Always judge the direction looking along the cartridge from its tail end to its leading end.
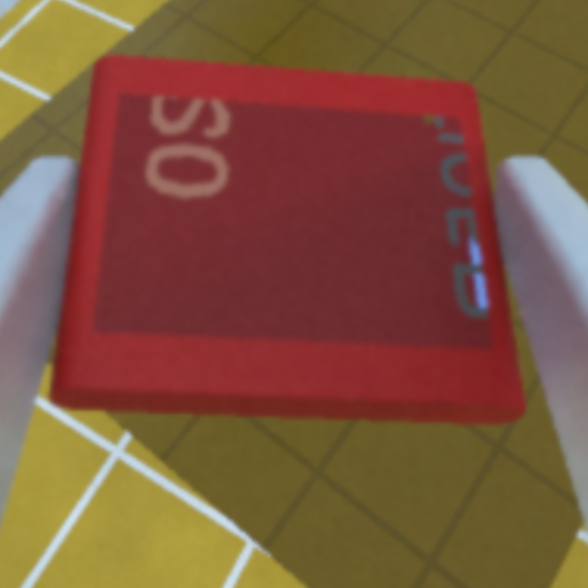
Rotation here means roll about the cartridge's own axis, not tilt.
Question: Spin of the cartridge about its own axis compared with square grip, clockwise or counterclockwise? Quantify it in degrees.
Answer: clockwise, 9°
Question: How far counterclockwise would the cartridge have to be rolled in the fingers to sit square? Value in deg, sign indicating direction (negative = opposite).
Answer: 9
